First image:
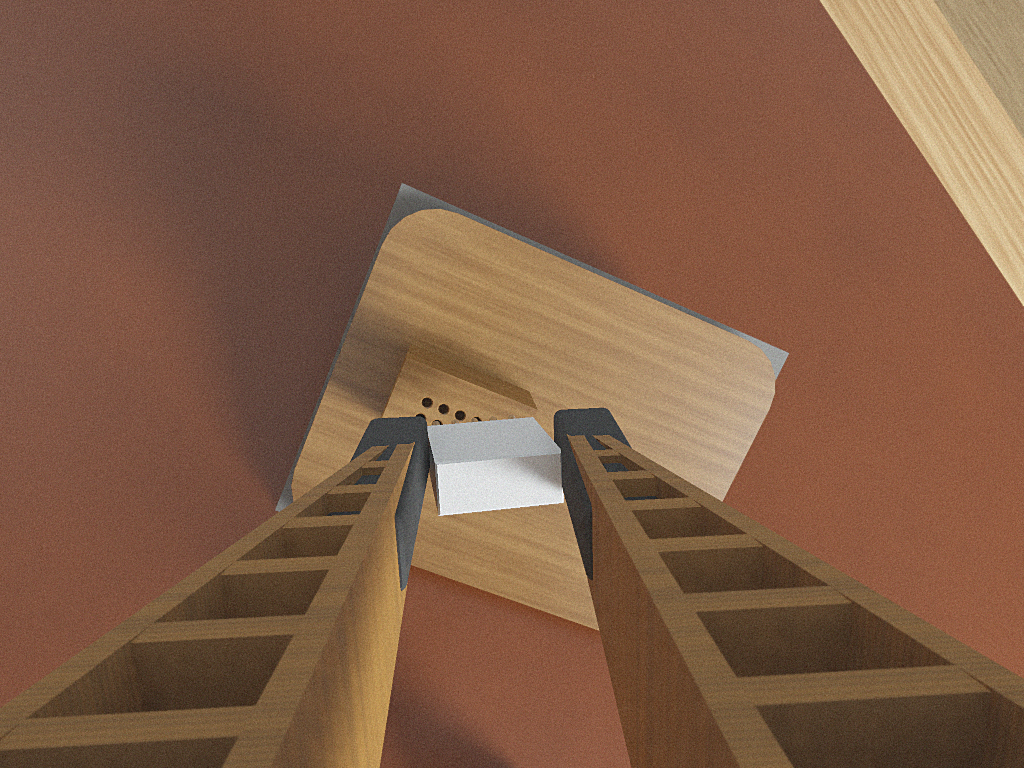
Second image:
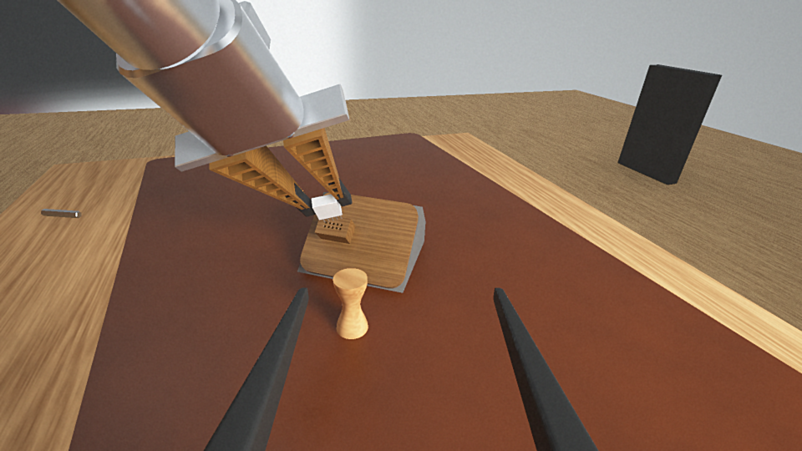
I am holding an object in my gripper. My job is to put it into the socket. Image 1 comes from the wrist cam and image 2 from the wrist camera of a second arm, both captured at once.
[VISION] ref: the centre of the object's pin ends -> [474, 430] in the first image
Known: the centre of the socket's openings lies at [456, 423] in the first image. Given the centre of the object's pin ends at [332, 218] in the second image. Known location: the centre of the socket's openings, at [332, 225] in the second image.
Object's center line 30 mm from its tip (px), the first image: [499, 481]
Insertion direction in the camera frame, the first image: [-0.08, -0.23, 0.97]
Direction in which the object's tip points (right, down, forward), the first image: [-0.17, -0.19, 0.97]
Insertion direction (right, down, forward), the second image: [0.14, 0.38, 0.92]
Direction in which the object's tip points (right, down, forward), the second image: [0.06, 0.43, 0.90]
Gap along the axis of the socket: 10.4 mm
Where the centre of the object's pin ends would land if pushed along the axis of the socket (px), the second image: [336, 223]
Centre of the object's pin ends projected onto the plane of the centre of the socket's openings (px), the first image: [472, 415]

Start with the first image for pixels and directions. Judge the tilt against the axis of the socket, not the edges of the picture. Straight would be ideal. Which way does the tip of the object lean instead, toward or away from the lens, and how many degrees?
Away from the lens, 2°

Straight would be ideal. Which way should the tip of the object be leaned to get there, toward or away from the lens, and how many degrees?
Toward the lens, 2°

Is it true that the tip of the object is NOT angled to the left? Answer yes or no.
no

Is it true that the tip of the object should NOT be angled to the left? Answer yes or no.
yes

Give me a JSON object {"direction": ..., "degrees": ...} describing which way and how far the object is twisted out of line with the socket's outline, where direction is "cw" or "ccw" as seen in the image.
{"direction": "ccw", "degrees": 26}

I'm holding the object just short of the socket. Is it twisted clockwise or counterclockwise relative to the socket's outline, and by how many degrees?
Counterclockwise, 26 degrees.

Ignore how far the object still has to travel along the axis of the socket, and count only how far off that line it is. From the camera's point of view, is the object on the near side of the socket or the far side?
The near side.

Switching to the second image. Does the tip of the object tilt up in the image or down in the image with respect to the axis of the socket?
Down
